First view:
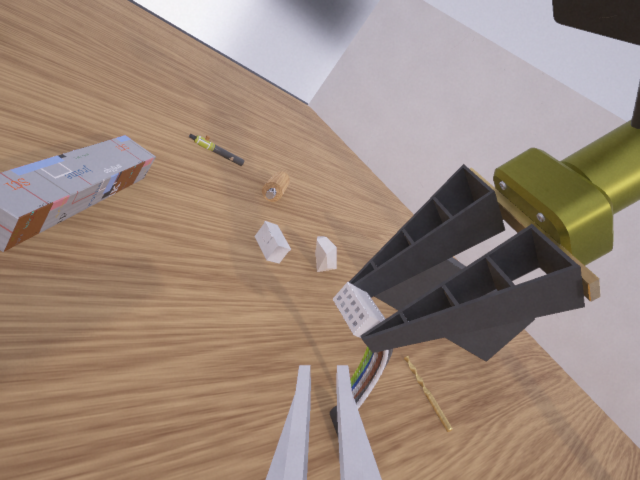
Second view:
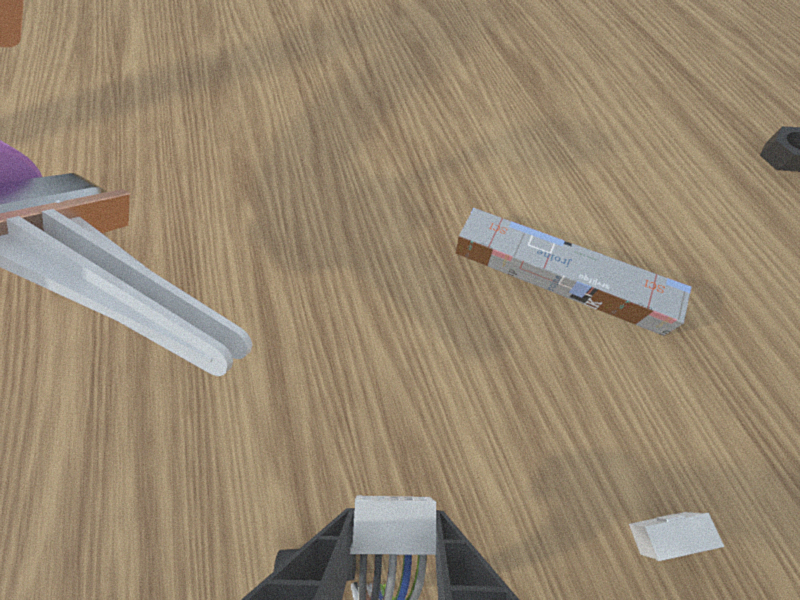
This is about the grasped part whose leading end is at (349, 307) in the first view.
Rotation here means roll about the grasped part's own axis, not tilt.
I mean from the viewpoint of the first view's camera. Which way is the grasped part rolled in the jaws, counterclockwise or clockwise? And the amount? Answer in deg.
7° counterclockwise
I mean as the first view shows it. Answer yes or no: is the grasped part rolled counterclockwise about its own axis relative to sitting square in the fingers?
Yes
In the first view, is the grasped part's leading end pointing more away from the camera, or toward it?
Toward
